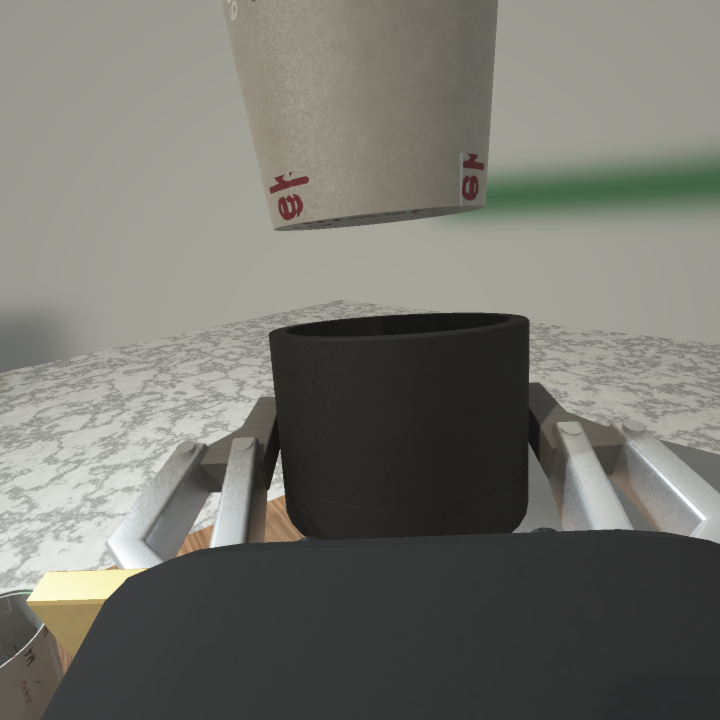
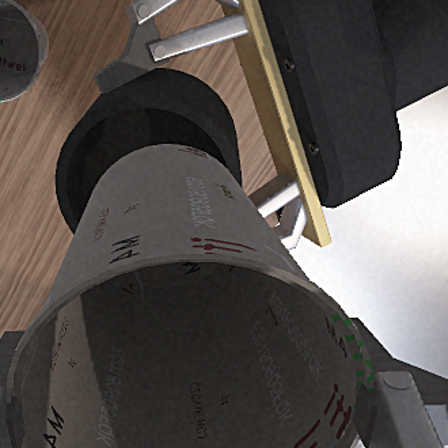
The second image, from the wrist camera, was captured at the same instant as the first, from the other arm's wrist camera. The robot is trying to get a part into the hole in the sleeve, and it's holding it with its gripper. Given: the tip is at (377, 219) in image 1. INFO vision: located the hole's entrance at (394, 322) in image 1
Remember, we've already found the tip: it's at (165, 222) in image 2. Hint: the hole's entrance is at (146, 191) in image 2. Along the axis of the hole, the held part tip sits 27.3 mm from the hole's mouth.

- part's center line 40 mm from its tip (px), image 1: (362, 35)
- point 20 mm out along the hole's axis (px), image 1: (391, 251)
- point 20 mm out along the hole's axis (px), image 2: (140, 212)
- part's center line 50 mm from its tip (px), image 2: (174, 300)
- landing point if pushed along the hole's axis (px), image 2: (171, 191)
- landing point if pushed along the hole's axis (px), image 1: (383, 326)

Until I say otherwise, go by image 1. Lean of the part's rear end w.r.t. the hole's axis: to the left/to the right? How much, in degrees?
left, 2°

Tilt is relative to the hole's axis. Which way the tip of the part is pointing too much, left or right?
It points too much to the right.

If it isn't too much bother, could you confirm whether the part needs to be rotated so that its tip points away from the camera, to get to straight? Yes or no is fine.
No

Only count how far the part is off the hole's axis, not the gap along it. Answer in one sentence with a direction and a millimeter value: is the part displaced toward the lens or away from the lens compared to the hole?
It is displaced 9 mm toward the lens.

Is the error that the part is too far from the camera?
No

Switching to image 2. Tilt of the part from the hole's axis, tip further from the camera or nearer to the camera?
further
